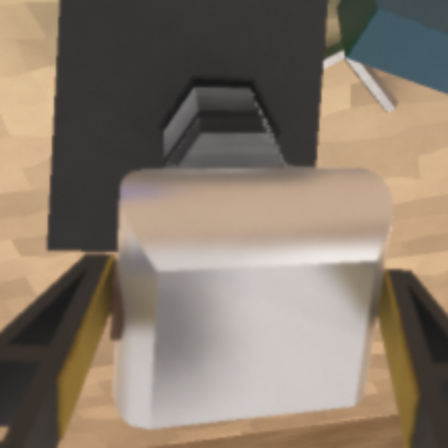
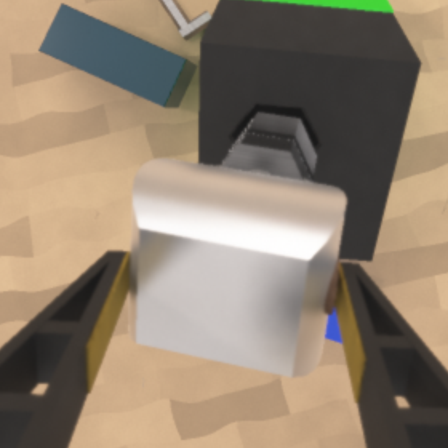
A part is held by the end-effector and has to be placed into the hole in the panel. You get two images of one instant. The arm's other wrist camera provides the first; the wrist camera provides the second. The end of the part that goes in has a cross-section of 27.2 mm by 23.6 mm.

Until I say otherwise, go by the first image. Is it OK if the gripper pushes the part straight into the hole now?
No. Swing the part's tail end 7.0° left and 11.9° up in the image, pivoting on its leading end. Then guide it straight in.
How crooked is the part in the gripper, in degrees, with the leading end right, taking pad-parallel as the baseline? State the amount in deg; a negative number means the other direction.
-10.7
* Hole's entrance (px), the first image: (220, 129)
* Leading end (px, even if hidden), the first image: (218, 130)
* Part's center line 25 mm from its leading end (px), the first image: (229, 179)
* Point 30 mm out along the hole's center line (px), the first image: (215, 162)
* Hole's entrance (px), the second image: (275, 140)
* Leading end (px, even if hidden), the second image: (275, 147)
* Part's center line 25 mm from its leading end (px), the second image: (262, 183)
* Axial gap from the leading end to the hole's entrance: 3.2 mm
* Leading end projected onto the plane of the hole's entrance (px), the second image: (276, 141)
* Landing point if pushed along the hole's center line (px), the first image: (219, 127)
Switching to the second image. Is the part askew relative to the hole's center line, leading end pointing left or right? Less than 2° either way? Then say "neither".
Right
